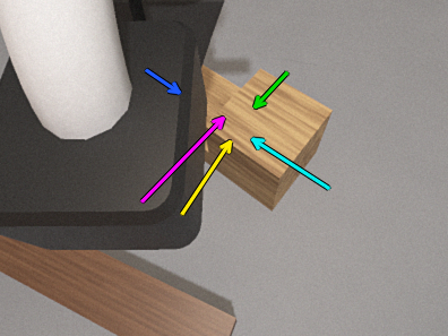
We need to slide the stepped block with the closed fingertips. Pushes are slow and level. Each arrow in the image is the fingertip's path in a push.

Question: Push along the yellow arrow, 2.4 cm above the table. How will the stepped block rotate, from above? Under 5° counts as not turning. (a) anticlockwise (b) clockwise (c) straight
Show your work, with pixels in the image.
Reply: The push goes from (182, 213) to (230, 141).
In the image, it goes mostly up.
The center of mass is at (242, 129). Projected to the push's height, it's at (242, 121).
The push's line passes through the center of mass.
Pushing up, through the center of mass, slides it with almost no turn.
Answer: c
